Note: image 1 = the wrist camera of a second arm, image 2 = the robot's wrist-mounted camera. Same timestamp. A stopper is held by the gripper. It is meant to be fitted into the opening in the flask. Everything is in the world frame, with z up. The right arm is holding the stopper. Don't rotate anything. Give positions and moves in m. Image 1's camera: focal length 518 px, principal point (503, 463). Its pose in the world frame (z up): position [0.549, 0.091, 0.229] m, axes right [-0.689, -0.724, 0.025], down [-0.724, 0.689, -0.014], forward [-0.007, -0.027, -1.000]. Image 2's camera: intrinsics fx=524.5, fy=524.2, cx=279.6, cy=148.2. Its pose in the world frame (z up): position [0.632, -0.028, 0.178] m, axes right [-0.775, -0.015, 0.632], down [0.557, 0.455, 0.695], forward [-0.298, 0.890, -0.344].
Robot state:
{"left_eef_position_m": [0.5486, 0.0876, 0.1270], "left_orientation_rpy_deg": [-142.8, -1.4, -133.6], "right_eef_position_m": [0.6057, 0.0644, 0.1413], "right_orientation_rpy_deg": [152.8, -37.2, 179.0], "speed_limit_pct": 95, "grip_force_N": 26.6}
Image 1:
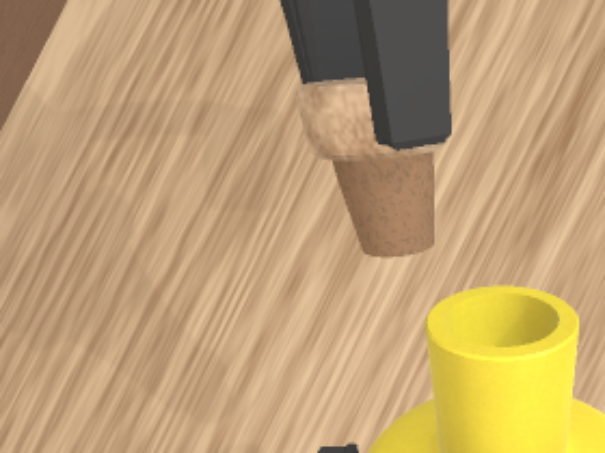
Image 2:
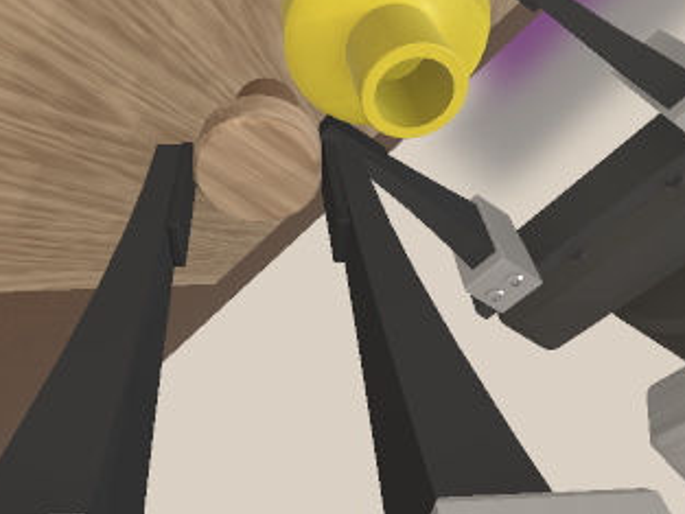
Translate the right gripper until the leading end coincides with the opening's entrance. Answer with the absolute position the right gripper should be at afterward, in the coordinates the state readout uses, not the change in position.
[0.5779, 0.0636, 0.1602]

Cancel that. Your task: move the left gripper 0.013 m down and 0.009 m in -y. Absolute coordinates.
[0.5486, 0.0786, 0.1140]
